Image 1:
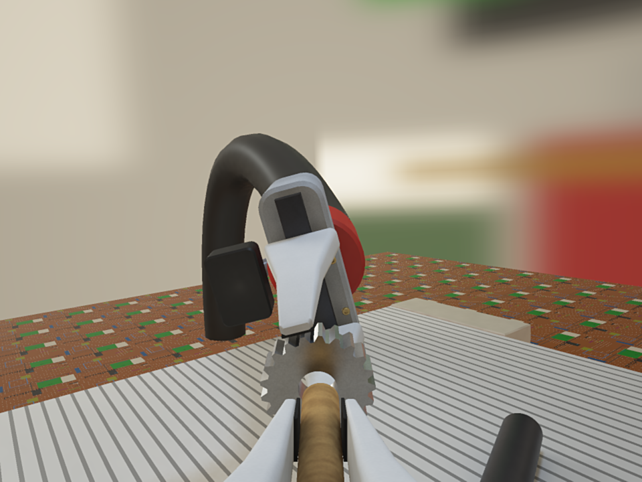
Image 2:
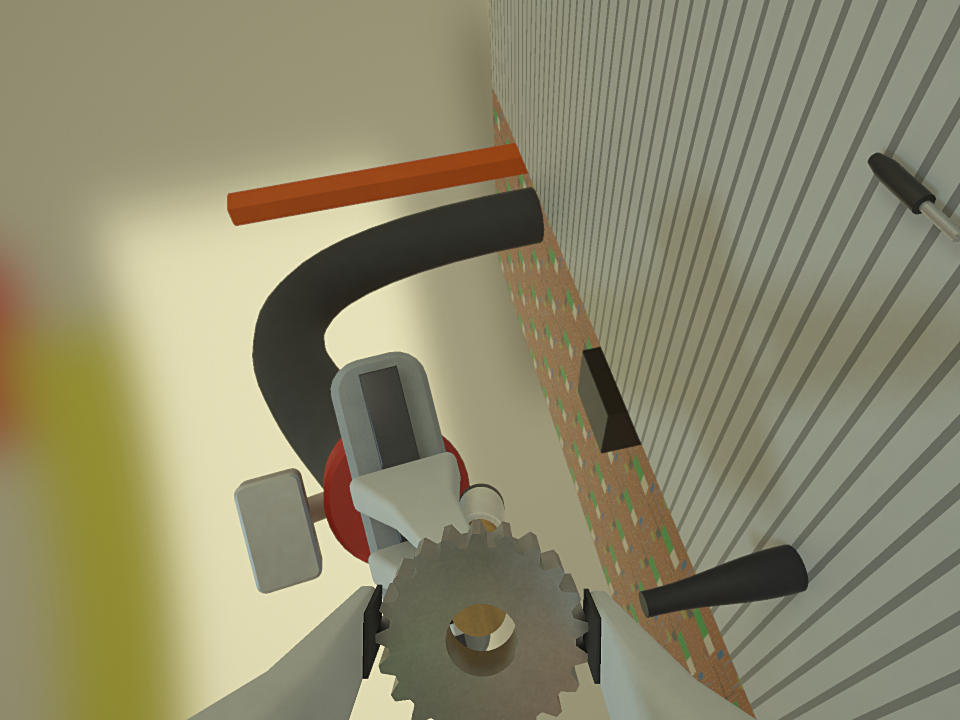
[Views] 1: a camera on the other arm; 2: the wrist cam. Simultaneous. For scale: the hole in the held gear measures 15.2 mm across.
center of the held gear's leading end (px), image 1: x=317, y=389
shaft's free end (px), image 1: x=320, y=399
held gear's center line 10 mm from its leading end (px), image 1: x=318, y=375
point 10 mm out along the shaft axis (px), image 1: x=320, y=384
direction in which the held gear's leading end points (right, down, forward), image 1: [0.00, 0.23, -0.97]
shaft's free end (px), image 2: x=478, y=608
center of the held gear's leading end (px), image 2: x=482, y=617
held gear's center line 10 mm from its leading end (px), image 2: x=482, y=636
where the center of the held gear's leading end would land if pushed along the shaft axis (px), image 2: x=482, y=603
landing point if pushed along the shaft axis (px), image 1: x=317, y=402
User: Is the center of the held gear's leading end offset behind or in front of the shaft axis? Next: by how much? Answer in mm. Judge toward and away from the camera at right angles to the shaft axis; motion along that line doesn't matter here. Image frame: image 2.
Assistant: in front, 1 mm
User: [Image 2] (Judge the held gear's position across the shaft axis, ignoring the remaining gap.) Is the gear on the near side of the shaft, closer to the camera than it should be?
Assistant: Yes
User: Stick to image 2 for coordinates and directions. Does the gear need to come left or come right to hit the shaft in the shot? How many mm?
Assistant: Left, 1 mm
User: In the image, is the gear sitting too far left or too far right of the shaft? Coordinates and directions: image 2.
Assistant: Right
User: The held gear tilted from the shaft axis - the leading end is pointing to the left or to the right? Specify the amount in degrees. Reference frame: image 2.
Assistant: 0°
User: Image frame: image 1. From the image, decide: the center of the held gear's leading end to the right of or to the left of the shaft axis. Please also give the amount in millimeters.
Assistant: left, 1 mm
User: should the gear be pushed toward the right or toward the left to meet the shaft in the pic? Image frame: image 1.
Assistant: toward the right
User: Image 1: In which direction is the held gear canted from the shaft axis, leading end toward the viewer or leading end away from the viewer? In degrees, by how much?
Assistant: 0°
